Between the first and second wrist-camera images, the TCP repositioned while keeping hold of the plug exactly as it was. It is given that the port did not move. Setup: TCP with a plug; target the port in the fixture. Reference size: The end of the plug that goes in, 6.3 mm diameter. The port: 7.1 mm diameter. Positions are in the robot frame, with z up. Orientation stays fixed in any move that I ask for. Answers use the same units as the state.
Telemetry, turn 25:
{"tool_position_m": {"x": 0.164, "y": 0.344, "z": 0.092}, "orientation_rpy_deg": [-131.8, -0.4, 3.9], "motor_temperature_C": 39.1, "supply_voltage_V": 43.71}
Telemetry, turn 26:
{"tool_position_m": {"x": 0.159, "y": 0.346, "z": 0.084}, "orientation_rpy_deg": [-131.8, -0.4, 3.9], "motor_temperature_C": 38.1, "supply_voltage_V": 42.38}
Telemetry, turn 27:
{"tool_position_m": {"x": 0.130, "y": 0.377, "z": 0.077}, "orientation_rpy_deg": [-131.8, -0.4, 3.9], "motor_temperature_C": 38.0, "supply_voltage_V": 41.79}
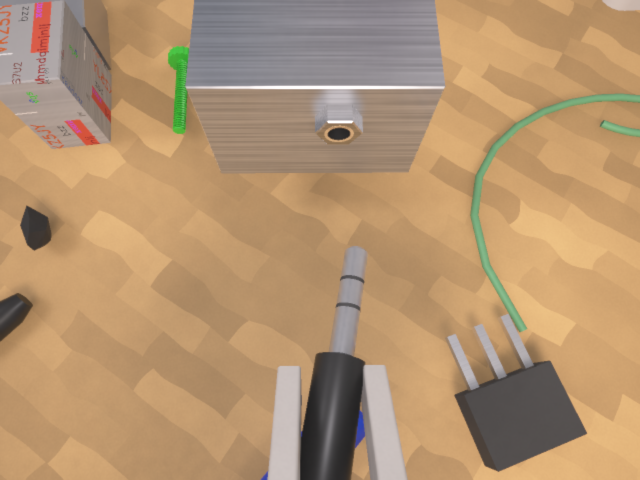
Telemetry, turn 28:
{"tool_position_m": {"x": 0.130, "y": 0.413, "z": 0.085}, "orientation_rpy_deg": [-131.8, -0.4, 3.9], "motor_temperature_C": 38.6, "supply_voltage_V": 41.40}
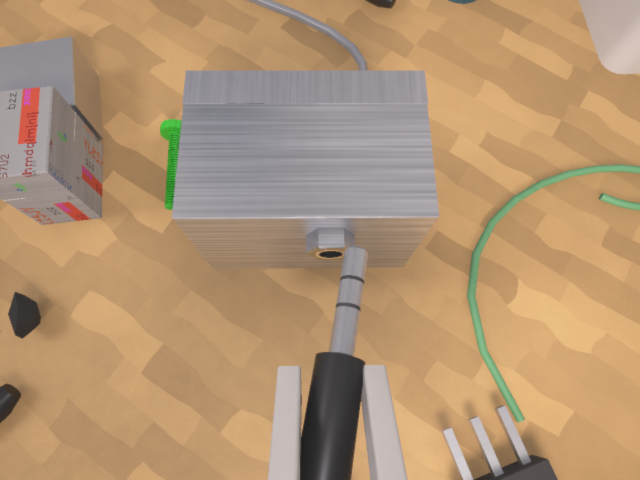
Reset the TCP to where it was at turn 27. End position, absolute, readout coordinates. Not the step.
{"x": 0.130, "y": 0.377, "z": 0.077}
